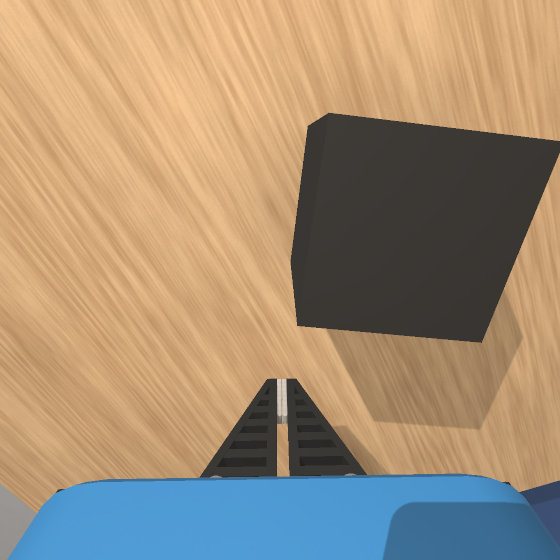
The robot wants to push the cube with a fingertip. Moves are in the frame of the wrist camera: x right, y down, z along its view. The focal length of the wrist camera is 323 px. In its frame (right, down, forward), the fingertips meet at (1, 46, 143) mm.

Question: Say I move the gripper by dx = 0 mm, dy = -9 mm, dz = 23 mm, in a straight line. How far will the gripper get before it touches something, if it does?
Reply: All the way

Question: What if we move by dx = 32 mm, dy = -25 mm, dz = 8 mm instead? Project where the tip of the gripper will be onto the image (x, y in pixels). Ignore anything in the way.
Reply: (350, 324)

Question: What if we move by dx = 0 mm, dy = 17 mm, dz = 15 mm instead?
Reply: (281, 408)

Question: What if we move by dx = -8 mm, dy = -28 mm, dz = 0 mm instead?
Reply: (263, 318)

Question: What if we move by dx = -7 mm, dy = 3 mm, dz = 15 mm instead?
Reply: (266, 380)

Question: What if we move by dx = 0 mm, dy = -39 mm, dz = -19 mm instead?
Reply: (281, 298)

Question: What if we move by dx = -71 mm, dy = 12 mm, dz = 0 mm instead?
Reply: (120, 409)

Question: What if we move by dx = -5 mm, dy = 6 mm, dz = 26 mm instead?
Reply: (272, 378)

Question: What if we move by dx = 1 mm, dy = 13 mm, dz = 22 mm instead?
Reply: (283, 394)
